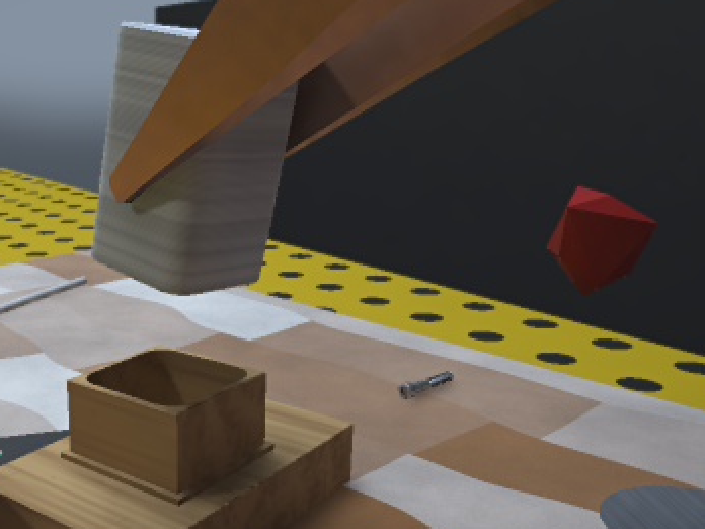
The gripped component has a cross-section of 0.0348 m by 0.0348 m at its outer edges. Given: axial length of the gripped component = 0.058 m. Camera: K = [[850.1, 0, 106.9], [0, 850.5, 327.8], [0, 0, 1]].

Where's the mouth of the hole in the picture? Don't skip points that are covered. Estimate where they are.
[166, 375]

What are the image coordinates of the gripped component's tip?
[174, 269]

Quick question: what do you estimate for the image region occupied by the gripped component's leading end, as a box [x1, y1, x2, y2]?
[85, 245, 264, 298]

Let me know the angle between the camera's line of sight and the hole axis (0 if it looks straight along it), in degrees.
70 degrees

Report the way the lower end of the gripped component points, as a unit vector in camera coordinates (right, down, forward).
[-0.13, 0.93, 0.36]

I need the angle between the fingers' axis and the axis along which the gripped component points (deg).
45 degrees

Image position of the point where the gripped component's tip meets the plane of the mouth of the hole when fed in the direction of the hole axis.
[175, 382]

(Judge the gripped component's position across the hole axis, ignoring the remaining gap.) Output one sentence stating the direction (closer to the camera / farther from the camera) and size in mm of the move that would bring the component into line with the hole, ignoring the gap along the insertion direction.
Move it 5.2 mm farther from the camera.

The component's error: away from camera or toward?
Toward the camera.

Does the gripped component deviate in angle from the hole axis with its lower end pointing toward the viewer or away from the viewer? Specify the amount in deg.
away, 3 degrees

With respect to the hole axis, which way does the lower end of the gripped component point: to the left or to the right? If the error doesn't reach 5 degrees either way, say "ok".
left
